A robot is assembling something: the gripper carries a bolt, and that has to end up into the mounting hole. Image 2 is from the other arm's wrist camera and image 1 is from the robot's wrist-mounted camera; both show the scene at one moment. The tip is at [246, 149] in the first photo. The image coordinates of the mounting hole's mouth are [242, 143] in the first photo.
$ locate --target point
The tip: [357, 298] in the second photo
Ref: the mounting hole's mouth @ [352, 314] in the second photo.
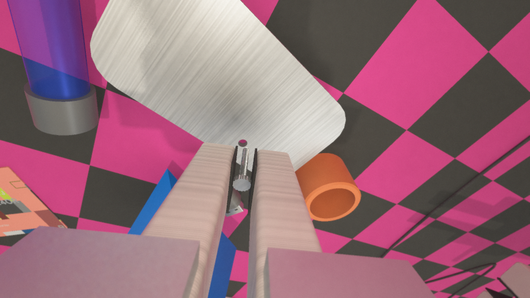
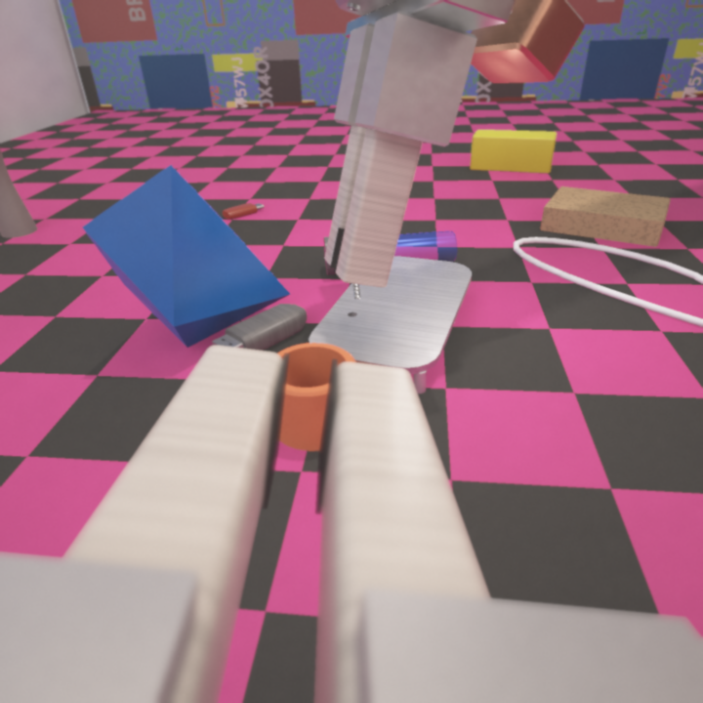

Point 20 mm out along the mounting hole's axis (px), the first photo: [244, 171]
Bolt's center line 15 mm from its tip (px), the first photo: [243, 174]
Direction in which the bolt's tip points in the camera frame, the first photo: [0.02, -0.63, 0.77]
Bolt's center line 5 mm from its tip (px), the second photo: [356, 287]
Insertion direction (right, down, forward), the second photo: [0.04, 0.84, 0.54]
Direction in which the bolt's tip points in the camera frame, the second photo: [0.13, 0.88, 0.46]
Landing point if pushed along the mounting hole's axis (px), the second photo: [358, 314]
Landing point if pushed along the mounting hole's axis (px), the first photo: [245, 139]

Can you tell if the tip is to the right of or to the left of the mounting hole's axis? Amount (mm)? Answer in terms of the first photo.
Right, 1 mm

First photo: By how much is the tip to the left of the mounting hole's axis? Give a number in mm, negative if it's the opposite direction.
-1

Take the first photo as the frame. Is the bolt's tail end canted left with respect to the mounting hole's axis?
Yes

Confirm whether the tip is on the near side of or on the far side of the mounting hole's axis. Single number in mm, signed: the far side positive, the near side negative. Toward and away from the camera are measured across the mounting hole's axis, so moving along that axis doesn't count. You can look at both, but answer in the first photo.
-2

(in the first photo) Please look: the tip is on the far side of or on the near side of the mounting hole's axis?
Near side

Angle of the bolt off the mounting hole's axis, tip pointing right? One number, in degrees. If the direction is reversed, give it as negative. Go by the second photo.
5
